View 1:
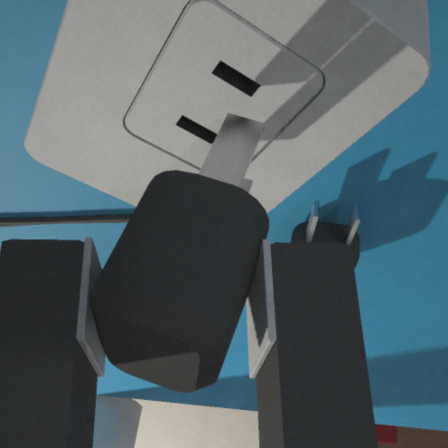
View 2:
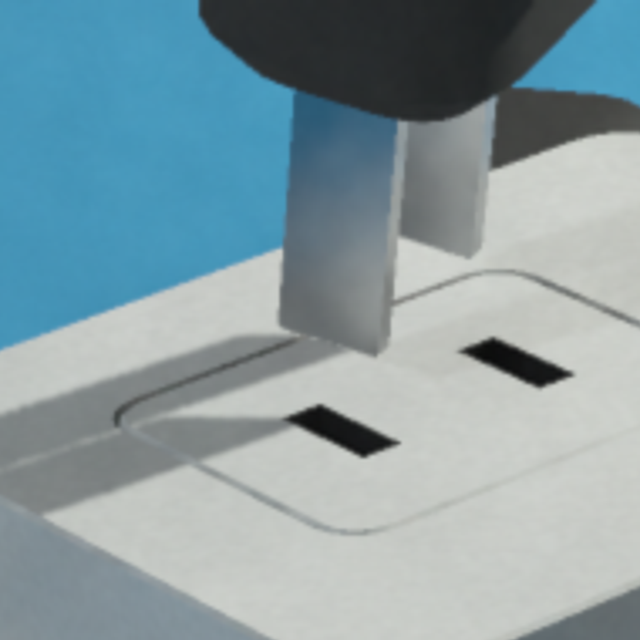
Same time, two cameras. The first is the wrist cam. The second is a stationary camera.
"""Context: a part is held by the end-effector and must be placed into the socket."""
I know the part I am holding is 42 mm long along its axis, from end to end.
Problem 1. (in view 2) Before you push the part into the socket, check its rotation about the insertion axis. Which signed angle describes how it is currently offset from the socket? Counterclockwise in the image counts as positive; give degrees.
+27°

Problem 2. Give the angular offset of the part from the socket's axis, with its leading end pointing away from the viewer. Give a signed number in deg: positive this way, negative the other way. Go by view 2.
8

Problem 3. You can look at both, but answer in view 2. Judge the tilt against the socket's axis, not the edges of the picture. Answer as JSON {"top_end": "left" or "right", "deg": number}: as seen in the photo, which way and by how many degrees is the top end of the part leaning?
{"top_end": "right", "deg": 8}

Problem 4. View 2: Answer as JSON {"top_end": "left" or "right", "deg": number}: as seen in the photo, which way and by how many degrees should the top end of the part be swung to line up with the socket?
{"top_end": "left", "deg": 8}

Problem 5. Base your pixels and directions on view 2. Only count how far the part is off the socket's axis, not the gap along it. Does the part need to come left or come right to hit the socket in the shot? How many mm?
Right, 2.3 mm

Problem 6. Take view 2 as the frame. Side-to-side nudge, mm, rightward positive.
2.3 mm

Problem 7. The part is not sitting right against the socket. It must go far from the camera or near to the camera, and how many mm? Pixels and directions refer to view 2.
Near to the camera, by 7.4 mm.

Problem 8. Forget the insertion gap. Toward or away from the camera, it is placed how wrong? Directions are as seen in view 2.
Too far away from the camera
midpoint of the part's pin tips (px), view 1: (241, 150)
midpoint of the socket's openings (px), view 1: (215, 106)
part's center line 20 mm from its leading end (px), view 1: (203, 236)
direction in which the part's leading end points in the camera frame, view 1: [0.34, -0.83, 0.45]
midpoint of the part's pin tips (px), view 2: (380, 291)
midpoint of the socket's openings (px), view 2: (429, 396)
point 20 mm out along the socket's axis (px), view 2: (404, 62)
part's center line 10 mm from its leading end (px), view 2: (393, 138)
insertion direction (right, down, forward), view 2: [0.04, 0.84, 0.54]
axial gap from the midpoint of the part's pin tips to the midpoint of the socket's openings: 3.4 mm
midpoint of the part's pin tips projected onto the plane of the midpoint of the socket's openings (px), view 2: (385, 346)
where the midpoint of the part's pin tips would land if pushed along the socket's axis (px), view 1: (243, 135)

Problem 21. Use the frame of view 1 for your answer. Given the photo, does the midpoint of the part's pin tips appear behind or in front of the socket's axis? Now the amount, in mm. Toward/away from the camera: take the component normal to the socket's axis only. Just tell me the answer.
5.3 mm behind

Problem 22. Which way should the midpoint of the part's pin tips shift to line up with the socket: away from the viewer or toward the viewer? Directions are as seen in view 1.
toward
